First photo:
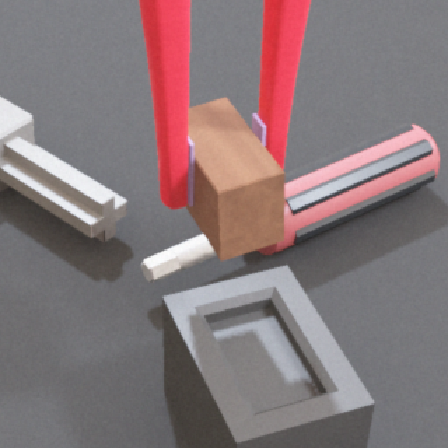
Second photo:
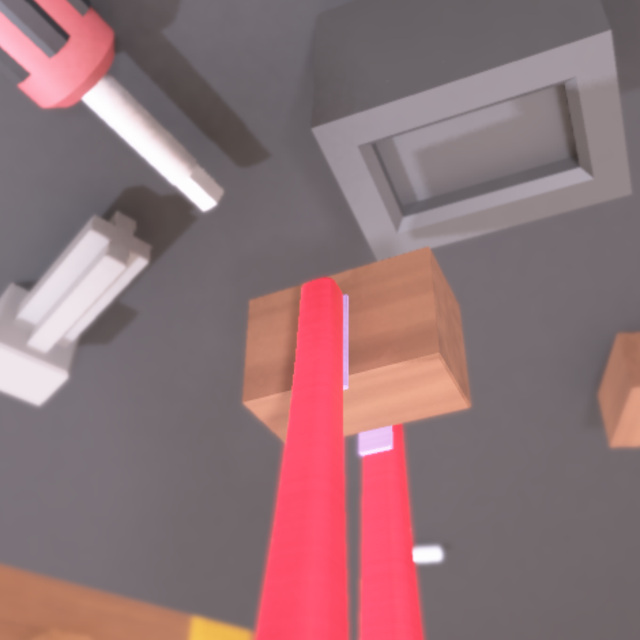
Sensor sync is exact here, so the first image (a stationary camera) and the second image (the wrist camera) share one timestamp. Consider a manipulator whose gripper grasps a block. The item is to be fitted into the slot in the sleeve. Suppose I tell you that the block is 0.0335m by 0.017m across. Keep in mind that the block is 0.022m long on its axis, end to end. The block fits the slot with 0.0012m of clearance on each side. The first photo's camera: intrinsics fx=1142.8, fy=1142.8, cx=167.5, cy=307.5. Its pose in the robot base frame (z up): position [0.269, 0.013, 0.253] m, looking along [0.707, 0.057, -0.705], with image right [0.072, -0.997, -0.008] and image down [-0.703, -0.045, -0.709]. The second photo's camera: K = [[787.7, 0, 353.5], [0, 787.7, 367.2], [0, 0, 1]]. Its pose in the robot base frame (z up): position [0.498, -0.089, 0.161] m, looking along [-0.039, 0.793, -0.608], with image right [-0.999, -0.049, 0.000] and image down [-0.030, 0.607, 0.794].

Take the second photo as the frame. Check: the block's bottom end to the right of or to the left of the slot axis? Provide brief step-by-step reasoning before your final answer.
Leading end at (355, 301), slot at (478, 162)
Gap along the axis ≈ 25.7 mm
Pushed straight in, it lands at (355, 205)
Its miss has a component of 125.6 px left
Scale that way ≈ 5.19 px/mm
Offset = 125.6 / 5.19 = 24.2 mm
Final answer: Left

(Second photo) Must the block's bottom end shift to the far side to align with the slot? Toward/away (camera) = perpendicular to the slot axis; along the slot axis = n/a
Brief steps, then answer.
The second photo: leading end at (355, 301), slot at (478, 162)
The first photo: leading end at (224, 211), slot at (263, 347)
Let g be the gap along the axis, d the offset away from the second photo's camera, and s the offset to the right in the second photo
s ≈ -24.2 mm
In the second photo it looks 19.6 mm out along the axis: 0.63 g + 0.77 d + 0.1 s = 19.6
In the first photo it looks 33.7 mm out along the axis: 0.69 g - 0.15 d - 0.71 s = 33.7
Solving: g = 25.6 mm, d = 7.7 mm
Final answer: No

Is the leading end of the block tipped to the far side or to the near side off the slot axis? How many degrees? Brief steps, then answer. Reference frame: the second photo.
If it were straight, the block would be seen about 48° from end-on
It's seen about 51° from end-on
Its tail end leans 51 - 48 = 3° to the far side, so its leading end points to the near side
Final answer: 3° to the near side

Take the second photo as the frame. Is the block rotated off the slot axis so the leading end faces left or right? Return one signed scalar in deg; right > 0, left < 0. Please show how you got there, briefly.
Leading end at (355, 301)
20 mm back along its center line: (357, 395)
If it were straight, that would be at (355, 391)
The difference has a component of 1.5 px right
At about 6.06 px/mm, that's 1.5 / 6.06 = 0.2 mm
Its tail end leans asin(0.2 / 20) = 1° that way, so its leading end points left
Final answer: -1

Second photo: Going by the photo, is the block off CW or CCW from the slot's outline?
It's off 2° CCW.

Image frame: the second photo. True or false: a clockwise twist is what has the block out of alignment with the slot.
False
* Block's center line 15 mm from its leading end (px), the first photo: (223, 165)
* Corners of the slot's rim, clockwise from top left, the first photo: (203, 310), (271, 292), (328, 387), (256, 407)
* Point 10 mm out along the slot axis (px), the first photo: (265, 320)
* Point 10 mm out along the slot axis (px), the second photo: (483, 197)
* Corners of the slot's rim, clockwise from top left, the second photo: (371, 151), (566, 90), (582, 174), (403, 224)
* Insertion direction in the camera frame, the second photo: [0.00, -0.79, 0.61]
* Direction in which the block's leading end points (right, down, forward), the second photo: [-0.02, -0.83, 0.56]
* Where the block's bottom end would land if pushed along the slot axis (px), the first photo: (222, 284)

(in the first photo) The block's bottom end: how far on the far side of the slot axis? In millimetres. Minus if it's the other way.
22.5

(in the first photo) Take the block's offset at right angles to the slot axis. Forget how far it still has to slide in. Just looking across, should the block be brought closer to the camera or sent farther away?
closer
